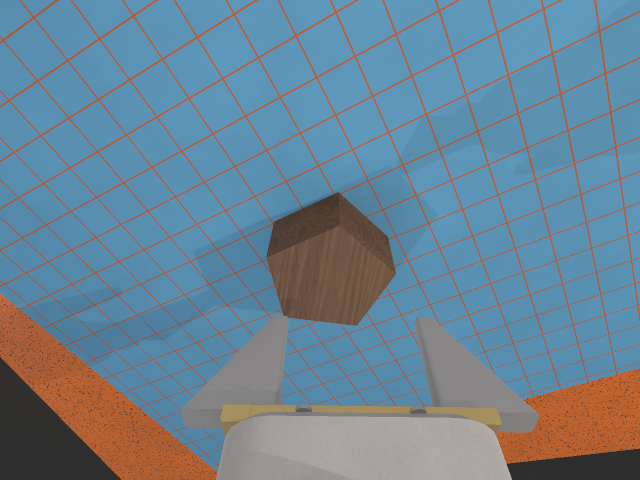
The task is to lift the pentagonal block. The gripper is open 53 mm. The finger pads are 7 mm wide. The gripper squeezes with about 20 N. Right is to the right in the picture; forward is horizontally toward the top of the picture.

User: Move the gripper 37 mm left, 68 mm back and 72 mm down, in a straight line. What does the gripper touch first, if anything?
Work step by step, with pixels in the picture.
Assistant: Path of the gripper's tip: (351, 321) to (285, 317)
Height above the table: 77 mm to 5 mm
After 63 mm, a finger hits the pentagonal block at (354, 316).
Answer: The pentagonal block

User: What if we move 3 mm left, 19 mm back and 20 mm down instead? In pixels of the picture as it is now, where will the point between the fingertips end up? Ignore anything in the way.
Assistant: (342, 320)
